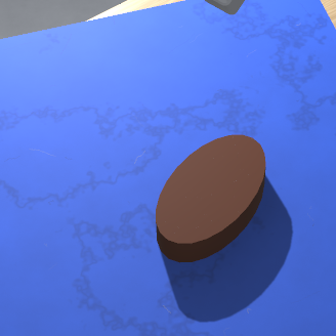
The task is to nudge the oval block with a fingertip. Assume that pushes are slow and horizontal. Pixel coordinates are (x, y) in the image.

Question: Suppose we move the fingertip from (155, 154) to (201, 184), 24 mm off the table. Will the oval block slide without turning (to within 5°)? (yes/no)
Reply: yes
